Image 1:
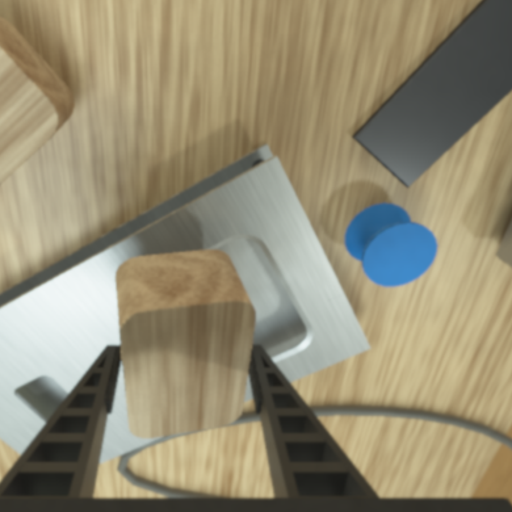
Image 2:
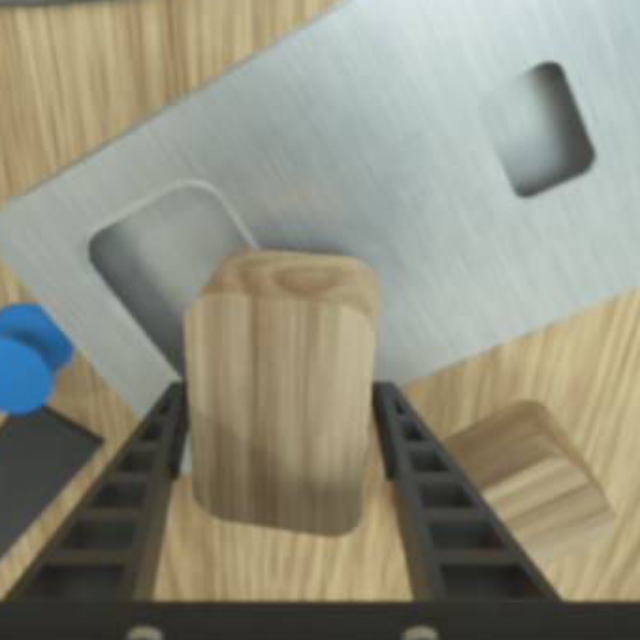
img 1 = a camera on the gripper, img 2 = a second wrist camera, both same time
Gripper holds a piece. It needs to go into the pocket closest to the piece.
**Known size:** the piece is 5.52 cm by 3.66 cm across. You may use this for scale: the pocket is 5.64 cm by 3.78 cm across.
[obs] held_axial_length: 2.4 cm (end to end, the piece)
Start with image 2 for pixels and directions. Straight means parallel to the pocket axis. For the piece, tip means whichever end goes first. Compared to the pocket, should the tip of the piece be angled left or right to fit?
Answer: Left.

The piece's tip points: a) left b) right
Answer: b

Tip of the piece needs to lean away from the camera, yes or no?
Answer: No

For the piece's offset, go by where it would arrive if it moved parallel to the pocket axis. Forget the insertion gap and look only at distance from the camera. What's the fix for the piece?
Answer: Move it toward the camera.

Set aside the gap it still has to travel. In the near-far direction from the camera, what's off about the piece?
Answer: It's too far from the camera.

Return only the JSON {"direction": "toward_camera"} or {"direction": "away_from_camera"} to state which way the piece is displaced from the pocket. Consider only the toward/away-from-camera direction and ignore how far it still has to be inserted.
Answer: {"direction": "away_from_camera"}

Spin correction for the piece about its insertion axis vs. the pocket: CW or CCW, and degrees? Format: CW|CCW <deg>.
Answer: CCW 30

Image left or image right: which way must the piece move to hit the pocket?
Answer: Image left
